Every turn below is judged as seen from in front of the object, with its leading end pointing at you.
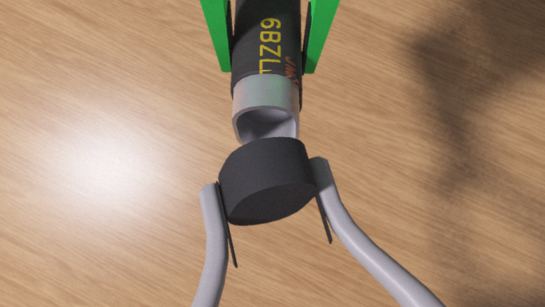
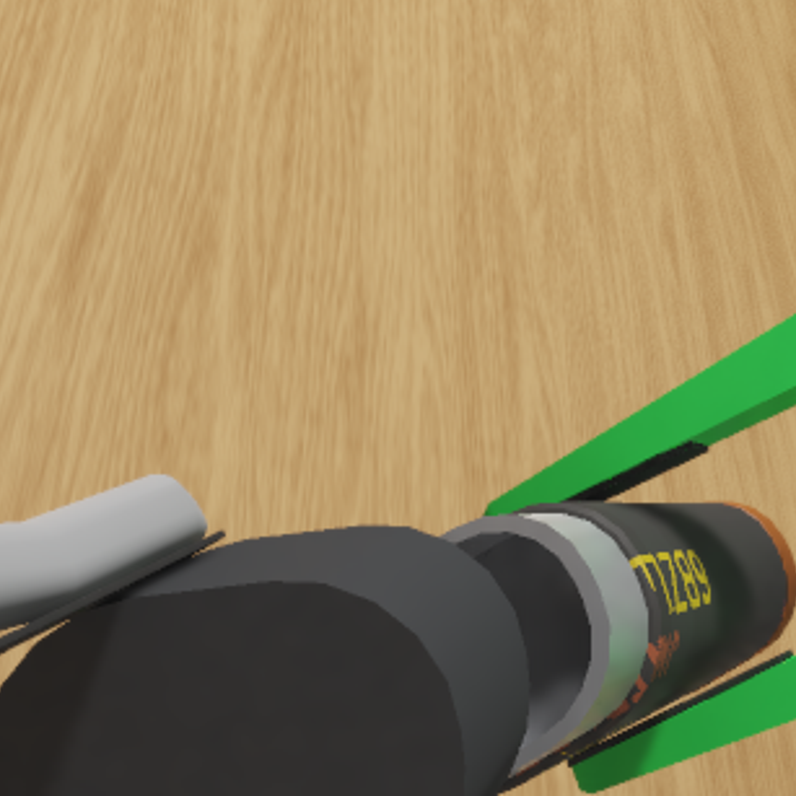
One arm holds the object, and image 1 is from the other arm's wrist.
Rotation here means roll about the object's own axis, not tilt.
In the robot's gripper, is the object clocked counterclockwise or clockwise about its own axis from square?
Counterclockwise
